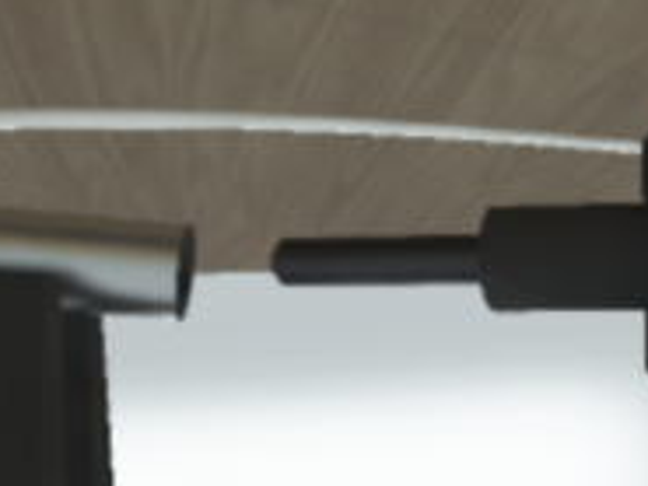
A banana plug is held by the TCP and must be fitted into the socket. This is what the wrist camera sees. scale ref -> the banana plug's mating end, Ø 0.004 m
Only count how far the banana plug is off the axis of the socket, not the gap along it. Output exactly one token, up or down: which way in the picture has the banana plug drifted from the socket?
up

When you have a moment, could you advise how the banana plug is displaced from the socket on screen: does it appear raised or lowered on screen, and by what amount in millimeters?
Raised, 2 mm

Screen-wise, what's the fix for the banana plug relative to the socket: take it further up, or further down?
Take it further down on the screen.

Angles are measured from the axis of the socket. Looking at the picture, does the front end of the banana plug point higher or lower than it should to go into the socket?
lower

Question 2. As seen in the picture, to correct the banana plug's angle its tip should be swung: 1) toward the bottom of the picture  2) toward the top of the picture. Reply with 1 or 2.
2

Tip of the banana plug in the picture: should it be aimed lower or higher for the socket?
higher

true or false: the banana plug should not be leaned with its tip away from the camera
true

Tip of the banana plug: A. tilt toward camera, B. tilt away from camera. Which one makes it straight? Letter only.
A

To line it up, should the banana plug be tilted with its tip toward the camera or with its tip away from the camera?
Tilt it 20° with its tip toward the camera.

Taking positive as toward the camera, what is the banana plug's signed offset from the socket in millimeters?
+3 mm
